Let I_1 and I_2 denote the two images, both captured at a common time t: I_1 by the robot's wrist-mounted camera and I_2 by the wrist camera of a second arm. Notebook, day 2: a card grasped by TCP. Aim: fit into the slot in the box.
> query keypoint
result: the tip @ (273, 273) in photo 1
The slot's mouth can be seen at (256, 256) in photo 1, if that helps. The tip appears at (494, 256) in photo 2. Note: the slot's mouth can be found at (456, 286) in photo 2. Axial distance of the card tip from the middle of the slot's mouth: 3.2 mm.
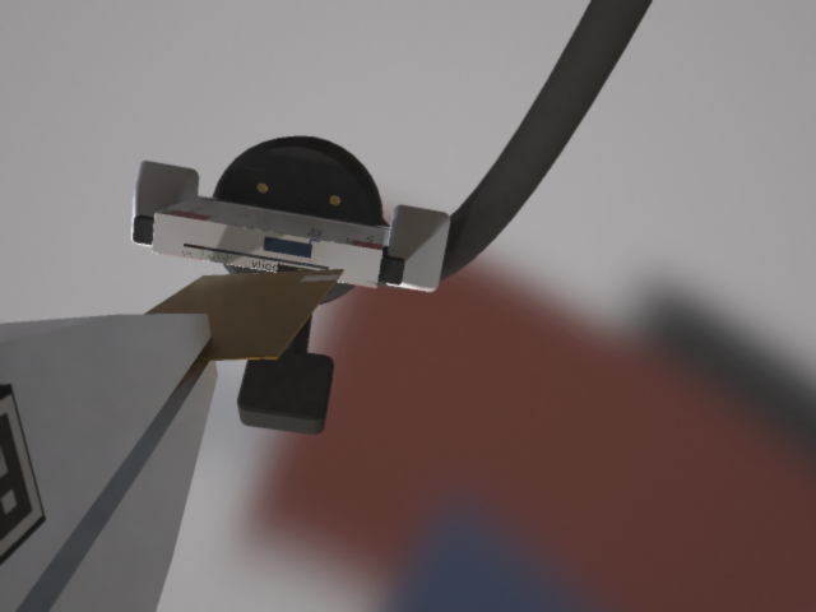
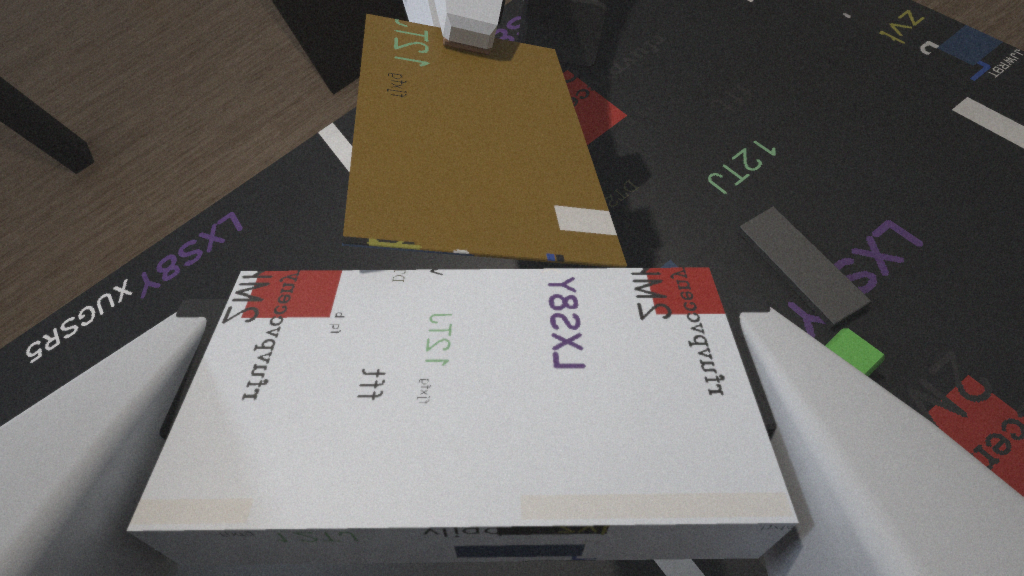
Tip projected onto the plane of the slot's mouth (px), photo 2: (494, 269)
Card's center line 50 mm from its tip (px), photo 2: (474, 104)
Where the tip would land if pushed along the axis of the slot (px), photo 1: (274, 271)

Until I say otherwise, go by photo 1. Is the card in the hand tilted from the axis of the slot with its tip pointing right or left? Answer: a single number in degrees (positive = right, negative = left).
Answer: 6
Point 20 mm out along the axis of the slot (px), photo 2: (461, 216)

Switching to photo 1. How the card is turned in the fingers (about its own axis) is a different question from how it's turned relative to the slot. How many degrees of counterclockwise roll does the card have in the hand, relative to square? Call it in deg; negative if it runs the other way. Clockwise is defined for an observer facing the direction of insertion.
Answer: -1

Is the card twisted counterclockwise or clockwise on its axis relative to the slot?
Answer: Counterclockwise

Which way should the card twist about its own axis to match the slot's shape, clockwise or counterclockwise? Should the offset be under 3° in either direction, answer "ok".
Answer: Clockwise

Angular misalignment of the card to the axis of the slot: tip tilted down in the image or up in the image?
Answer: Up

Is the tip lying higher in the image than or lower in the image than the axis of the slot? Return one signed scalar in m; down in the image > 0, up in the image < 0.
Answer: 0.0057

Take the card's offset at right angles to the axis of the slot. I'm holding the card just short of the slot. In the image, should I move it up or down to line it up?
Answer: up
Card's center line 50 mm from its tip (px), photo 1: (224, 315)
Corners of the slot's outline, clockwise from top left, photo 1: (186, 243), (326, 266), (325, 269), (186, 246)
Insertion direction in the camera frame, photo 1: [-0.04, -0.26, 0.96]
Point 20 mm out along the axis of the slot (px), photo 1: (244, 268)

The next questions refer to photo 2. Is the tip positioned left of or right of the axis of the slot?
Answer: Right

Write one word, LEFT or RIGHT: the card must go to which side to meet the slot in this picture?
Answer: LEFT
